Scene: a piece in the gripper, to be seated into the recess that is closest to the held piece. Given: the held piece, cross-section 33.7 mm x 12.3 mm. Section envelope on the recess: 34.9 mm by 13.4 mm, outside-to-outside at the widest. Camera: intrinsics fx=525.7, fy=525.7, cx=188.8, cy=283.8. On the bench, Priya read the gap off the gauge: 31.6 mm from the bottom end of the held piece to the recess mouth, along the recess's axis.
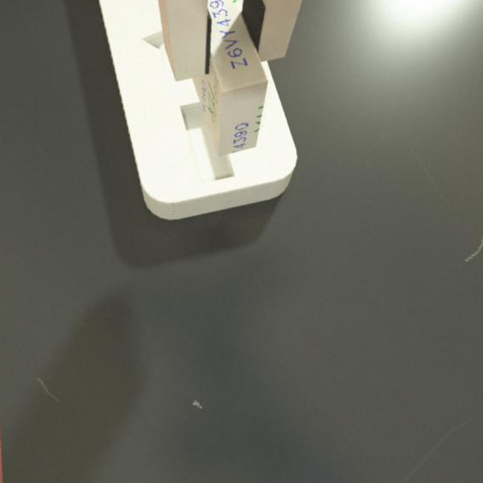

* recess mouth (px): (206, 140)
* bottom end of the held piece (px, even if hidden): (221, 108)
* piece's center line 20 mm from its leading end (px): (224, 65)
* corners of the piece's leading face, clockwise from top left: (191, 72), (223, 64), (253, 147), (219, 155)
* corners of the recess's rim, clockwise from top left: (179, 105), (212, 98), (235, 176), (200, 183)
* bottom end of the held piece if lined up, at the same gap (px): (208, 86)
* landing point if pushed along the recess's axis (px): (217, 159)

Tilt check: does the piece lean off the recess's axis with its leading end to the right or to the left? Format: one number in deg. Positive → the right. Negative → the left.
1

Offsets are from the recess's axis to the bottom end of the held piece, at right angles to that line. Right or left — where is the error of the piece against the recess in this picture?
Right

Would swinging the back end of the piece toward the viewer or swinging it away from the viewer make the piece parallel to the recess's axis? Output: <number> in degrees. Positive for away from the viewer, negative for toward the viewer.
-1

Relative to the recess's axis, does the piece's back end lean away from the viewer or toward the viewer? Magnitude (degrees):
1° away

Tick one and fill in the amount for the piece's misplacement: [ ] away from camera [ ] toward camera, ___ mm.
Toward camera, 8.1 mm

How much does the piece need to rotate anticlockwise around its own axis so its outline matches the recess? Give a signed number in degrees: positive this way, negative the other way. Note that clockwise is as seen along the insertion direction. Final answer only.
-3
